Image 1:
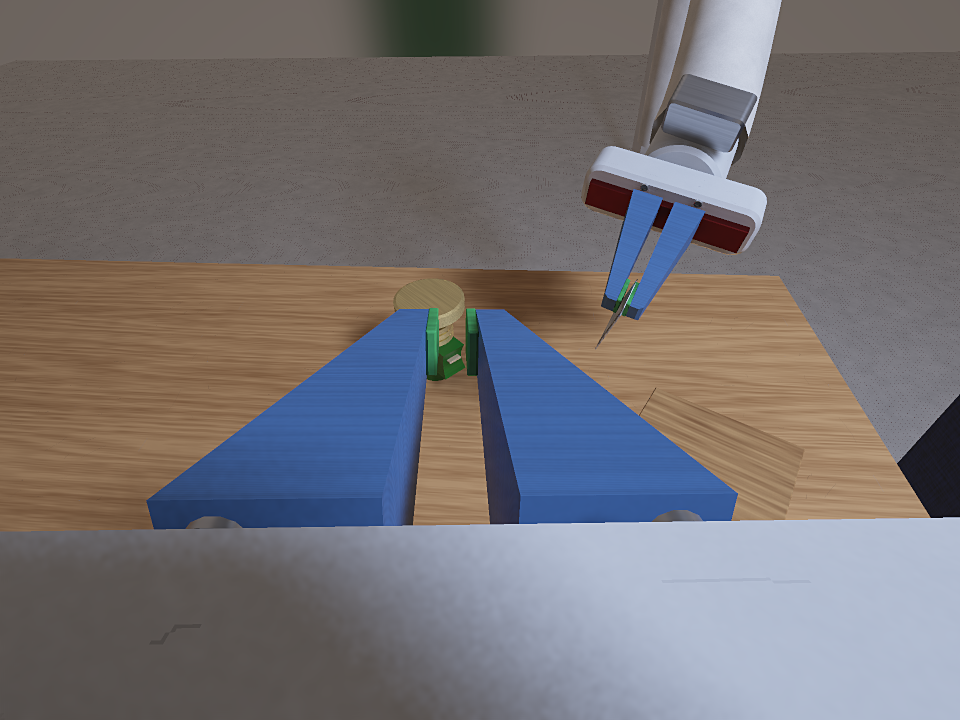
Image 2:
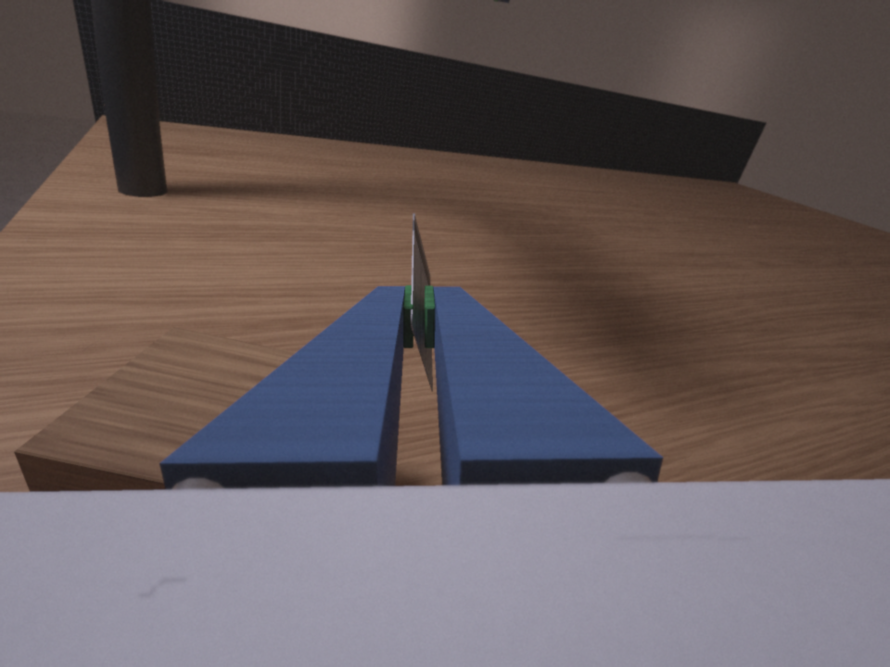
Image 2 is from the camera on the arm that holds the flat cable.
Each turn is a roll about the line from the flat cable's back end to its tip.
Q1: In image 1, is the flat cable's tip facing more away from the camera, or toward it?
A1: Toward
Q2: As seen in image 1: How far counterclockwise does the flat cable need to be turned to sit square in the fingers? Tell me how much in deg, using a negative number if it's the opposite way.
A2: 13
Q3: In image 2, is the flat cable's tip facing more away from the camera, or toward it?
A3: Away
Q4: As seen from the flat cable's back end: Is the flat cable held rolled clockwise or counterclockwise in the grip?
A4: Counterclockwise
